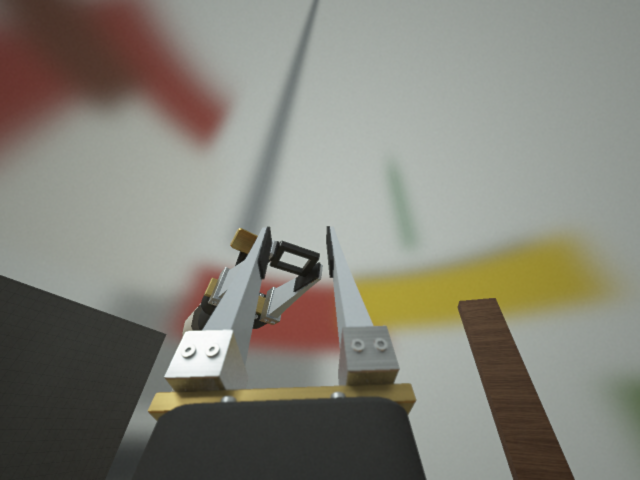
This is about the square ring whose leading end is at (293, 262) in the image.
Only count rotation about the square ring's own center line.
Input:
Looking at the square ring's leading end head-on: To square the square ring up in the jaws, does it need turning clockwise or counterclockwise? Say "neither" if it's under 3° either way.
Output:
clockwise
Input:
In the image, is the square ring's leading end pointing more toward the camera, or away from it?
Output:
toward
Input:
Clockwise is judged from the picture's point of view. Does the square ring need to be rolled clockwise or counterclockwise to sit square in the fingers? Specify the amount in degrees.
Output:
clockwise, 13°
